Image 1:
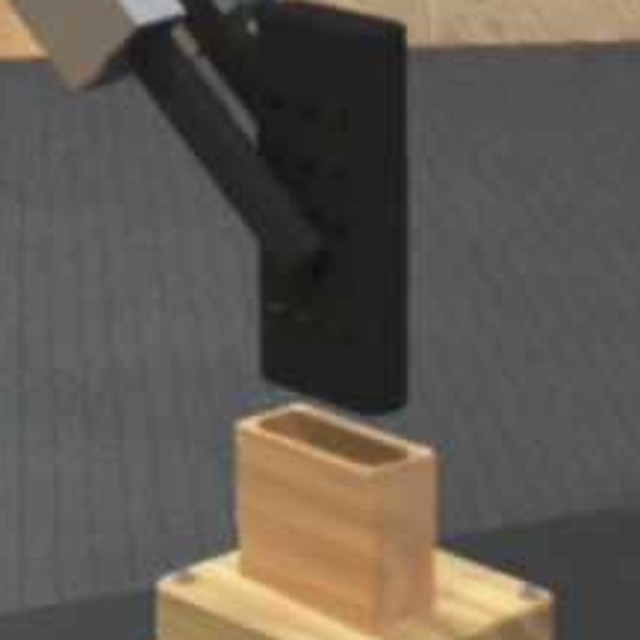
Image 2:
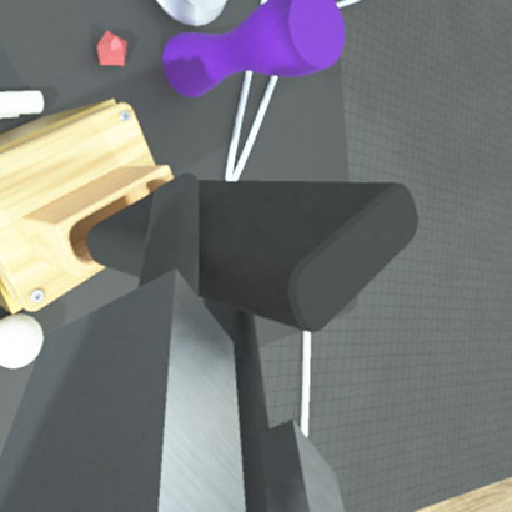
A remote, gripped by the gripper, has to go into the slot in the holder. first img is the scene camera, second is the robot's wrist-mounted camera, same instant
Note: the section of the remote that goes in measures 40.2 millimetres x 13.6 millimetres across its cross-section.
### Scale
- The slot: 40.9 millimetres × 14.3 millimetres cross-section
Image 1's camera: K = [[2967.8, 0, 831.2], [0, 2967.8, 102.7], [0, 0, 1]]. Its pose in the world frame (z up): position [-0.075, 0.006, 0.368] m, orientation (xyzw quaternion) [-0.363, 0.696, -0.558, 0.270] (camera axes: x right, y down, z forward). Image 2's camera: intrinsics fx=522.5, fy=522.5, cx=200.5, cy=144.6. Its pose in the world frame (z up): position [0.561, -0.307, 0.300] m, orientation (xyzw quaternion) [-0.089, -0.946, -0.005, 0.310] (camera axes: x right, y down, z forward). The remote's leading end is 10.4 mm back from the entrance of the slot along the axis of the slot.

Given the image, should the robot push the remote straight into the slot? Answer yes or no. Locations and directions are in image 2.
Yes. It's lined up and straight, so slide it straight in.

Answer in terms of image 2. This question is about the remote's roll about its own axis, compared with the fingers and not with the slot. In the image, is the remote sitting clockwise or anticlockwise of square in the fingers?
clockwise

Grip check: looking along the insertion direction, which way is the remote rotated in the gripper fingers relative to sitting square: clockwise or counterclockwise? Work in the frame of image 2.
Clockwise
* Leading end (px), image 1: [333, 391]
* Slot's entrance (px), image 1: [334, 437]
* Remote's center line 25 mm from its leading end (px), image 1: [332, 282]
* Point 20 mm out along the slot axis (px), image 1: [333, 350]
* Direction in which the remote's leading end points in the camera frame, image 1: [-0.03, 0.97, 0.23]
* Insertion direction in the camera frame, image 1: [-0.03, 0.97, 0.23]
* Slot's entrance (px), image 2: [126, 218]
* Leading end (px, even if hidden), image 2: [141, 220]
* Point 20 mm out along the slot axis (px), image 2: [157, 222]
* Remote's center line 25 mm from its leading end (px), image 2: [186, 226]
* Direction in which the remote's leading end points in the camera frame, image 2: [-0.59, 0.05, 0.81]
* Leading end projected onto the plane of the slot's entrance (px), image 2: [126, 218]
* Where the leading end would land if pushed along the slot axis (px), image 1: [334, 436]
